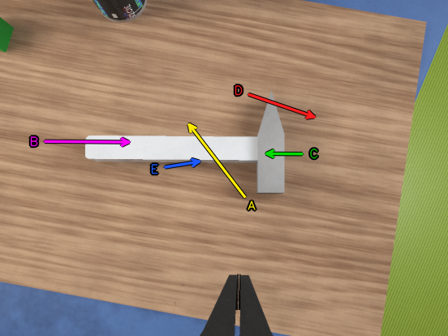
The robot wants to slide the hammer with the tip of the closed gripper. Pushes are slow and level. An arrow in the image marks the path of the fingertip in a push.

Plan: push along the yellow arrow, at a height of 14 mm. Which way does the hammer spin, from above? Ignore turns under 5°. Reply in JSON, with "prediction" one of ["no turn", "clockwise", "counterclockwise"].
{"prediction": "clockwise"}

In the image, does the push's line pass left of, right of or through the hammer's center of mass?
Left of it

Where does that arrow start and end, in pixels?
From [244, 196] to [189, 124]
